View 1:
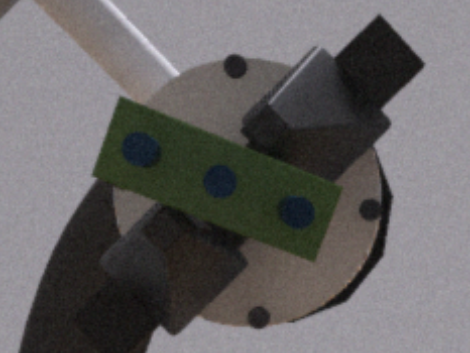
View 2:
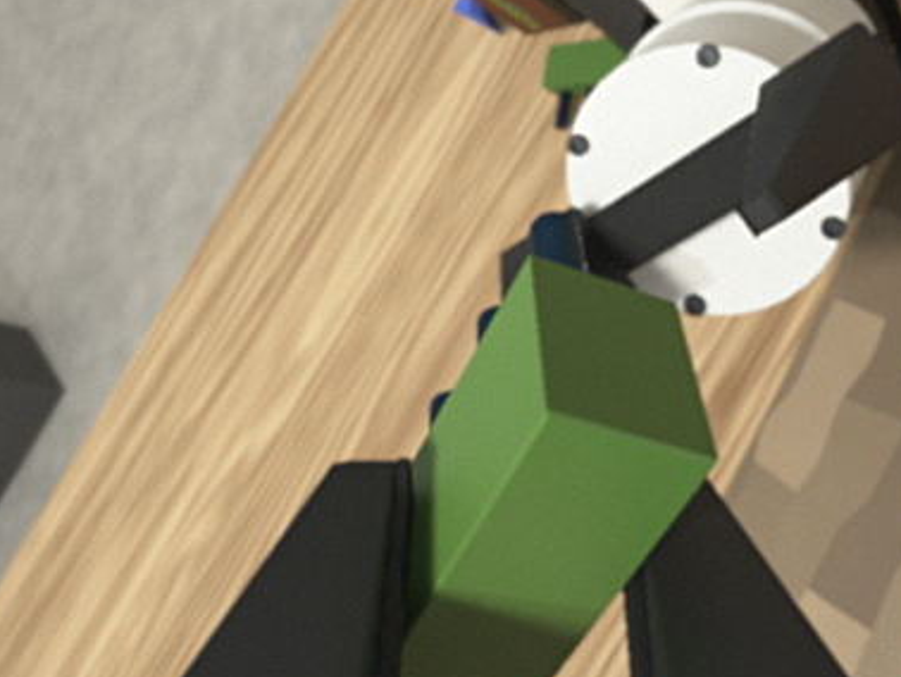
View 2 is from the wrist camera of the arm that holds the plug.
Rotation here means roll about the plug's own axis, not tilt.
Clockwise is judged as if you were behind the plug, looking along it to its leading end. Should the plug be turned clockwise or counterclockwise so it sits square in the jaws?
Counterclockwise
